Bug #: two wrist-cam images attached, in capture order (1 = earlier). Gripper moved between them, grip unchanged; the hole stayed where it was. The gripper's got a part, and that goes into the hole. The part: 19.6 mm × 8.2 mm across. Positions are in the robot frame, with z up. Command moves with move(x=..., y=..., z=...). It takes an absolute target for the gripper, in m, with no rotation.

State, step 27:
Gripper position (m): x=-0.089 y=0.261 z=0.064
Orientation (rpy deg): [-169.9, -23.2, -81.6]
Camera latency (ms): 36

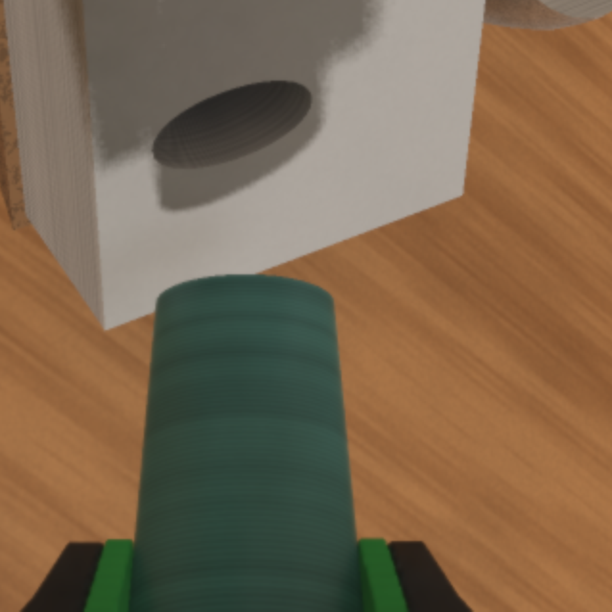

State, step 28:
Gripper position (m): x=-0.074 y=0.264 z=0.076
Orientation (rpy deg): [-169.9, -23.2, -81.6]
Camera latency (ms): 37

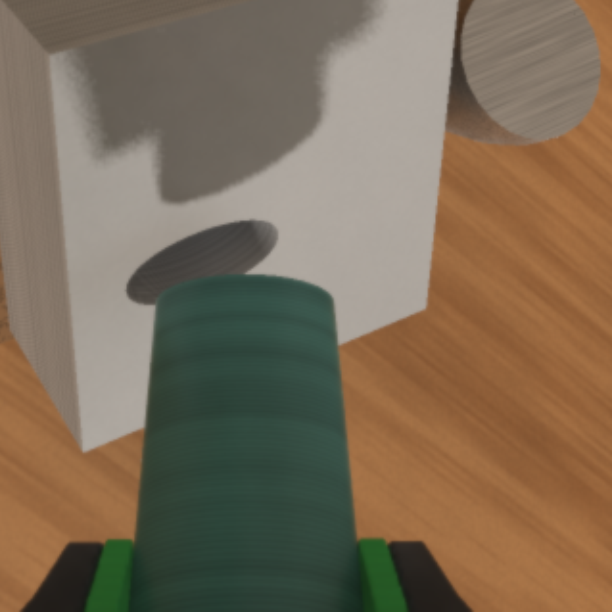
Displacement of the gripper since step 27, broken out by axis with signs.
x=0.015 y=0.003 z=0.012
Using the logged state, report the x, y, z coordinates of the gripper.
x=-0.074 y=0.264 z=0.076
